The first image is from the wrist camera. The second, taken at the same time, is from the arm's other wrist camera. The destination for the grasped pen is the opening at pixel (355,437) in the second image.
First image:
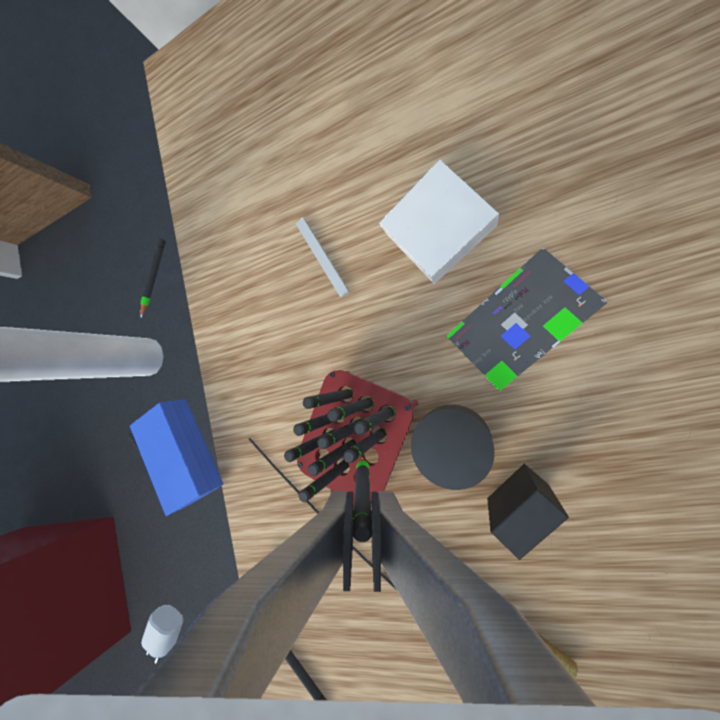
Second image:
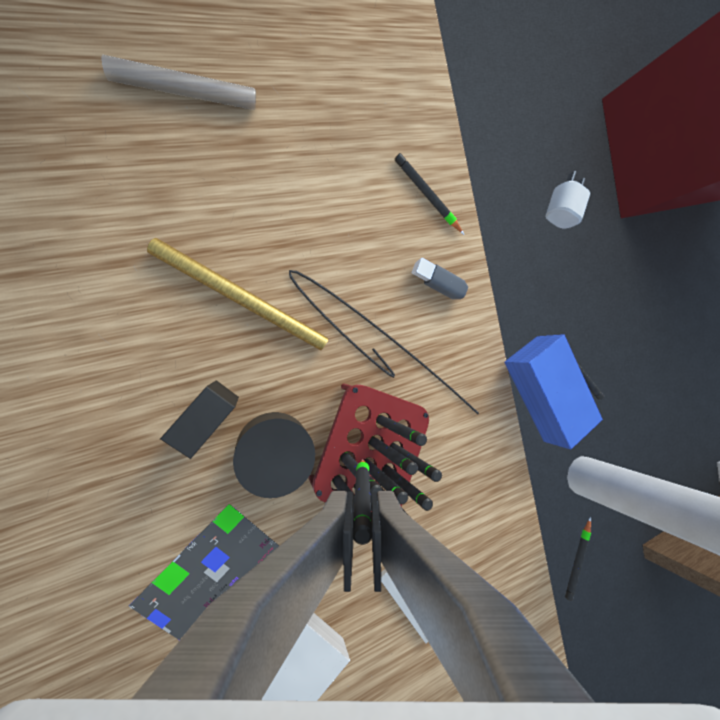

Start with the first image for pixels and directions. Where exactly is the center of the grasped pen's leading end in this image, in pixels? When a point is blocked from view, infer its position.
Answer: [362, 458]

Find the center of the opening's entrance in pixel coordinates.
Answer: [370, 456]

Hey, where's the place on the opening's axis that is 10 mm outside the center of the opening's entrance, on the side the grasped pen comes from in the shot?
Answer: [365, 460]

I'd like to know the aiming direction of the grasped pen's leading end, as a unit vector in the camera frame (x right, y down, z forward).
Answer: [0.02, -0.01, 1.00]

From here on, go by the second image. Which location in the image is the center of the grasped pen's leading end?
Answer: [362, 460]

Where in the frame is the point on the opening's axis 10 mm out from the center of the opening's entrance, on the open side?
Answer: [359, 440]

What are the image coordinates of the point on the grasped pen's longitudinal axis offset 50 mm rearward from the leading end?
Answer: [362, 493]

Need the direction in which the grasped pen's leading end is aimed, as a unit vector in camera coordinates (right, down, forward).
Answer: [0.02, -0.01, 1.00]

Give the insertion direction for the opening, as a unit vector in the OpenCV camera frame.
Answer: [-0.31, -0.02, 0.95]

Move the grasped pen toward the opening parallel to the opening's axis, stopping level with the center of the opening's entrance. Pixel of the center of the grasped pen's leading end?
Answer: [349, 447]

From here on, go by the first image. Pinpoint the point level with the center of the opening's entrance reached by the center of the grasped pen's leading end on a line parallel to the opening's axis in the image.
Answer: [376, 447]

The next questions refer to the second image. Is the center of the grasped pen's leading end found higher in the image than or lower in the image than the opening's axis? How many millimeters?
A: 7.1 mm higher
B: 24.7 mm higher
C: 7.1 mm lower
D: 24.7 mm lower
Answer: C

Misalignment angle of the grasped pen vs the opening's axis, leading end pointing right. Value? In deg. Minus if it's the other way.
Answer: 19

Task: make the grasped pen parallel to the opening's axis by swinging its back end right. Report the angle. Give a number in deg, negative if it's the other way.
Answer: 19

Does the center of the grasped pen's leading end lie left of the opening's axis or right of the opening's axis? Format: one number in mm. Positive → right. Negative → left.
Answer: -4.4

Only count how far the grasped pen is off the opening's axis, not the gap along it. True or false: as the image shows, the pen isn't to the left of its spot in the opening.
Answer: False
